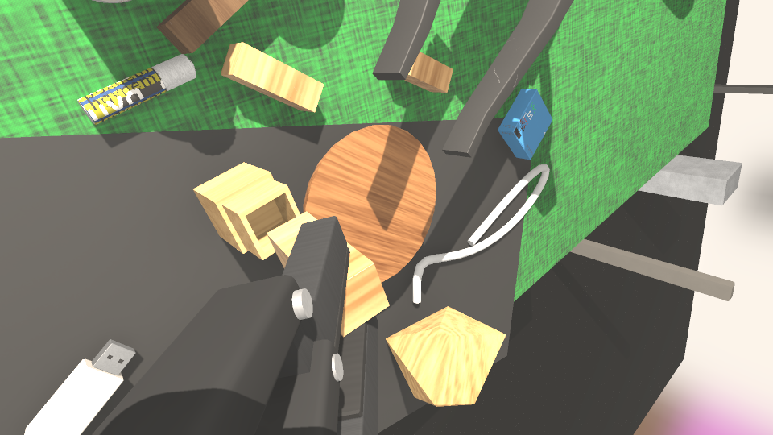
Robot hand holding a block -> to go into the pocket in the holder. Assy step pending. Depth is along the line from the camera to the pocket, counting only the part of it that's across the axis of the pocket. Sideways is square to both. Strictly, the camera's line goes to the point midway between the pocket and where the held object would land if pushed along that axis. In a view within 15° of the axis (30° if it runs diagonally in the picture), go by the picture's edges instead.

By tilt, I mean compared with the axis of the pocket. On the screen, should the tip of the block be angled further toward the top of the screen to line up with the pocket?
No
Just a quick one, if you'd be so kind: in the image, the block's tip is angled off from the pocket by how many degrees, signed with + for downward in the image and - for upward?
-6.8°
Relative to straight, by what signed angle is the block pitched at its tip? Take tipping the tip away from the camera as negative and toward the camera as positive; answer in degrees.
-4.5°
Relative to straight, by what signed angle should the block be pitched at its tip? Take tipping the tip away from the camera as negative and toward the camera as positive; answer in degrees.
+4.5°
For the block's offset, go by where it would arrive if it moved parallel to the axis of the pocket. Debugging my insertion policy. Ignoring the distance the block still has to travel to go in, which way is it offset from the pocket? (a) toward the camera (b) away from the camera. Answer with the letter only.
a
